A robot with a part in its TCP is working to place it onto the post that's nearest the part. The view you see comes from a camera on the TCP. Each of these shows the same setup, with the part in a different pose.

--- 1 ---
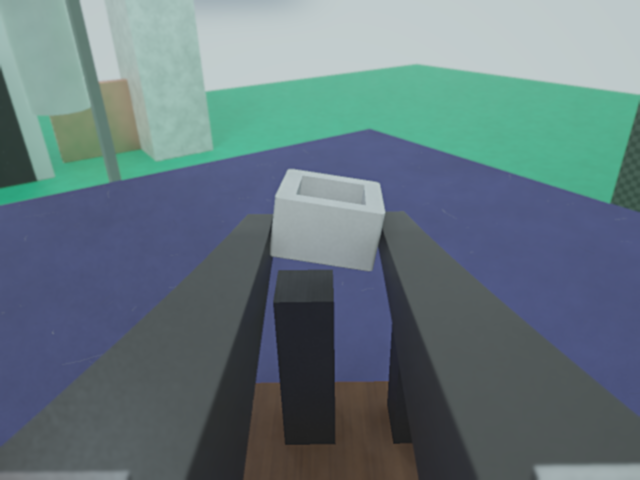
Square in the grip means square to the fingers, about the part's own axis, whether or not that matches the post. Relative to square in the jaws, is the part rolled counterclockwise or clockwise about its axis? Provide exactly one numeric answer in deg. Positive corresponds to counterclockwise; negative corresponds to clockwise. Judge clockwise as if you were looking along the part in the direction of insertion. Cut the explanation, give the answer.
-3.3

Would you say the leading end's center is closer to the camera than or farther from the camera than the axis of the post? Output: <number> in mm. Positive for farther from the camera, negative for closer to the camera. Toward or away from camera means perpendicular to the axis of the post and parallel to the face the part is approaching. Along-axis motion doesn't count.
+2.8

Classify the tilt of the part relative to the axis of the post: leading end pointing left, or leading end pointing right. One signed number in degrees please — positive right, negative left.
-9.5

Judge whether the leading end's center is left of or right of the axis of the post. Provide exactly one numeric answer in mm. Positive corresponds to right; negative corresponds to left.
+5.7

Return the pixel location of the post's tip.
(304, 284)

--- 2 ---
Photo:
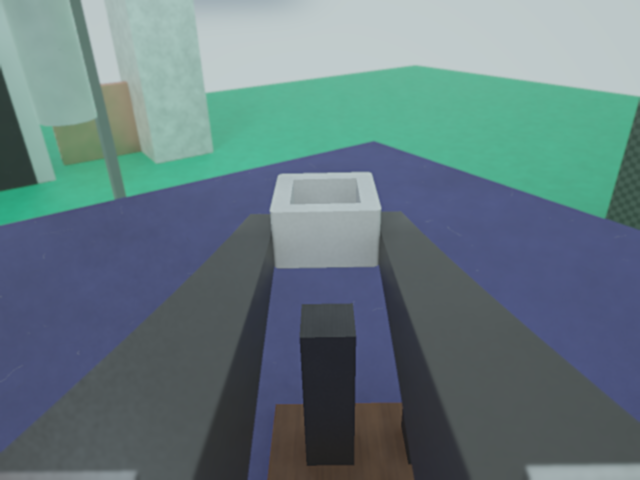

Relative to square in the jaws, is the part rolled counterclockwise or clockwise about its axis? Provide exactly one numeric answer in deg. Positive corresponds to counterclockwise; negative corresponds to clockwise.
0.0

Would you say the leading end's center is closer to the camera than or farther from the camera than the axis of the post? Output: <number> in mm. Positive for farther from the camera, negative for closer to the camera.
0.0

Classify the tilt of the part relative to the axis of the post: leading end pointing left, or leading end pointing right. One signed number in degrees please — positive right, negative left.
0.0

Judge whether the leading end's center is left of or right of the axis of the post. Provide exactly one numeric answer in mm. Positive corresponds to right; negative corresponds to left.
0.0

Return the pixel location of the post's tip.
(327, 319)
